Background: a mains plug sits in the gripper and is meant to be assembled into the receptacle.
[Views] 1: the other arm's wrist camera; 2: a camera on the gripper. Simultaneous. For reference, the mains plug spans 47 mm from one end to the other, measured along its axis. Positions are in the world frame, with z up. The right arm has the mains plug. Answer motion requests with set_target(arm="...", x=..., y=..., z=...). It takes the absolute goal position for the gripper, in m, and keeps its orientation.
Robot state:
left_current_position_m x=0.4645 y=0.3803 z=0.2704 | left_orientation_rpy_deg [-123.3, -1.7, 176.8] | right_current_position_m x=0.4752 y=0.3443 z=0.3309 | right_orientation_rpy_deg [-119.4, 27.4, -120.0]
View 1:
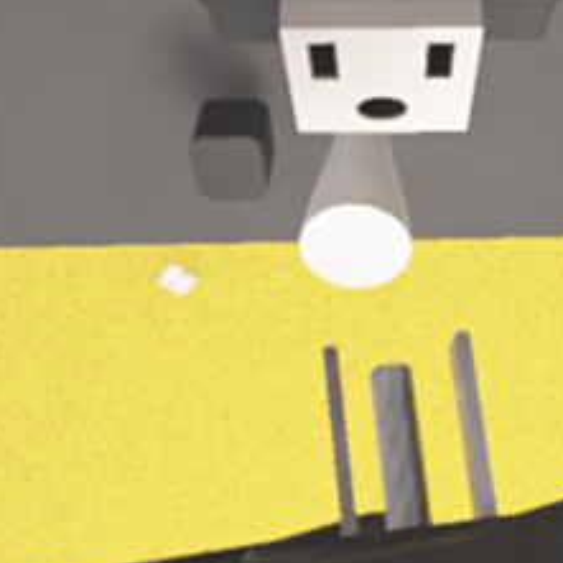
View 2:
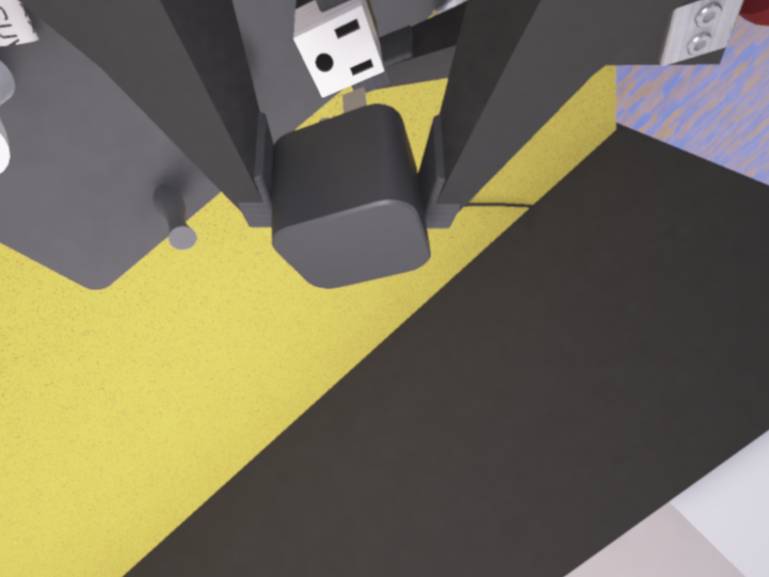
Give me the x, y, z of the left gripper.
x=0.4645 y=0.3803 z=0.2704
